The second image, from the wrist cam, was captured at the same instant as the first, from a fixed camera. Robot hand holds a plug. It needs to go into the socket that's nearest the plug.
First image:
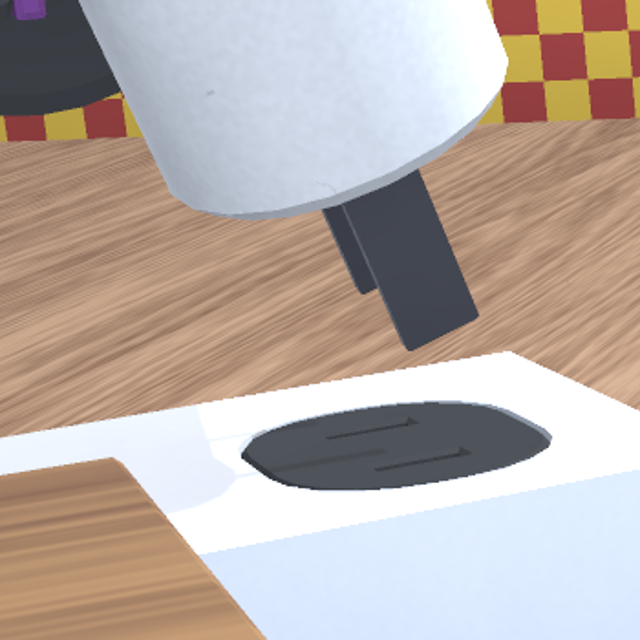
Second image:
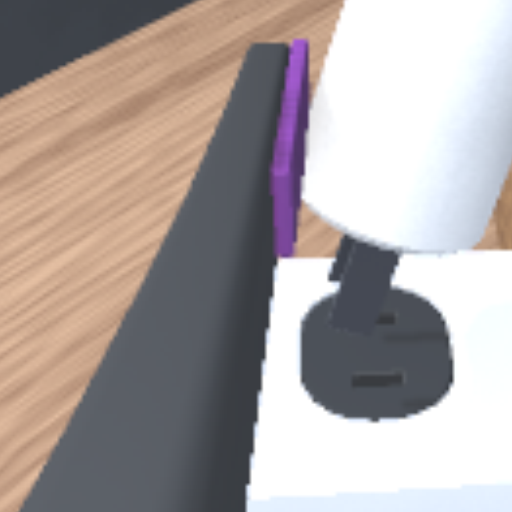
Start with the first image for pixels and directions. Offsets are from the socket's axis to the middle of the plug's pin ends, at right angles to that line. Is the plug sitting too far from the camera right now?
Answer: Yes

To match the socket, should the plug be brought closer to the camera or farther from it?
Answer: Closer

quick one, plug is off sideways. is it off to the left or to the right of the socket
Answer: to the right

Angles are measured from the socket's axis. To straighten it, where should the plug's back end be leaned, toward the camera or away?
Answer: It should be leaned away from the camera.

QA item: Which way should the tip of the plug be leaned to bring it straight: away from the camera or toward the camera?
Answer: The tip should be leaned 16° toward the camera.

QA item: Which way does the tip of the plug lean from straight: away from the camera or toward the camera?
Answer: The tip leans 16° away from the camera.

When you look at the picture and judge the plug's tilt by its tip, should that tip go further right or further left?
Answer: The tip should go further left.

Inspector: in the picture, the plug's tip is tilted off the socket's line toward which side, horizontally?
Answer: Right

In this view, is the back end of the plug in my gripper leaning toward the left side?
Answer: Yes

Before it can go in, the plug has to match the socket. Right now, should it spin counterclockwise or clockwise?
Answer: counterclockwise

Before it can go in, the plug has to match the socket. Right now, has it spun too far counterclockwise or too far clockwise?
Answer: clockwise

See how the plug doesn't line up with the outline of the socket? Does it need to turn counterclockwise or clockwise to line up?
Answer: counterclockwise
